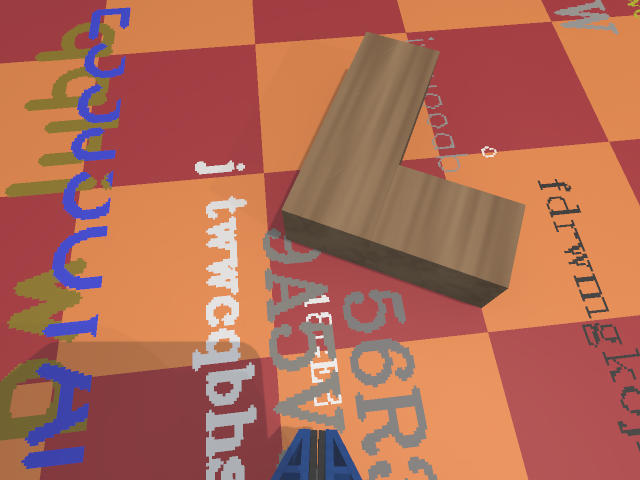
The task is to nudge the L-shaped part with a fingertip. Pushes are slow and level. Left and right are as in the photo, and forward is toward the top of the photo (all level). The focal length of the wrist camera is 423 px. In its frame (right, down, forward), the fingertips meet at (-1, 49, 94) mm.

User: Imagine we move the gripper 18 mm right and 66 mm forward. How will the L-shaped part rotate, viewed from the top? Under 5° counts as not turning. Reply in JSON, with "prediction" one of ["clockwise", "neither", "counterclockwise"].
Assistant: {"prediction": "neither"}

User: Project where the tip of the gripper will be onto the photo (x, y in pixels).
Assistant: (382, 198)

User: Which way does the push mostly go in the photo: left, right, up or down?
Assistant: up
